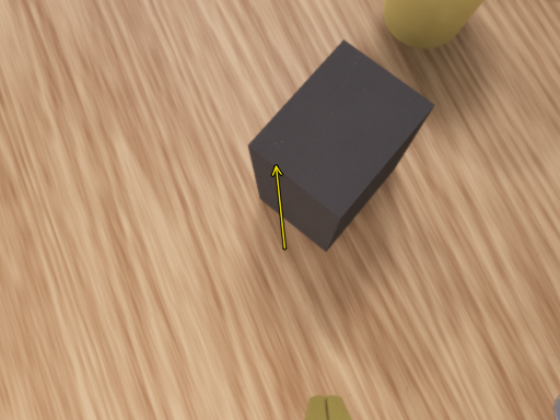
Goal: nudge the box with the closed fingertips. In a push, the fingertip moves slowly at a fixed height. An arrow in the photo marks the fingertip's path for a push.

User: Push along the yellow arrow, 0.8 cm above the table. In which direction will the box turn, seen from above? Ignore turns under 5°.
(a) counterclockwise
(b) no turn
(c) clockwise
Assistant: c
